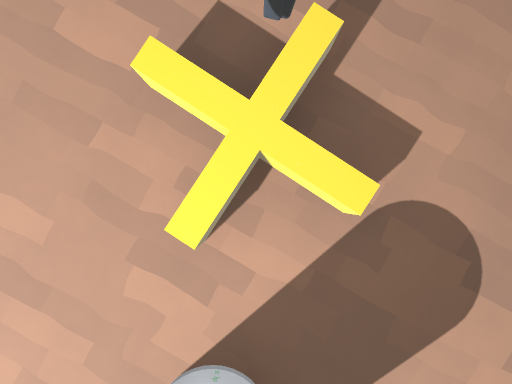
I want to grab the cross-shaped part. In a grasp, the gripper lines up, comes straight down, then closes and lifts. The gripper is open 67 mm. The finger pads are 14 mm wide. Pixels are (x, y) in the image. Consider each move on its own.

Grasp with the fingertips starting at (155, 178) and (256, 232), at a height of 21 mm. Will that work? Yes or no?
Yes

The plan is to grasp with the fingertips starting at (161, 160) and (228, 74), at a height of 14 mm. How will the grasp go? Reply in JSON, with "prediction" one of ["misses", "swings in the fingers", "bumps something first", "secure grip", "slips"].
{"prediction": "secure grip"}

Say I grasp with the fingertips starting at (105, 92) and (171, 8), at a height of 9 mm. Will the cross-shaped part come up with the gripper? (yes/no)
no
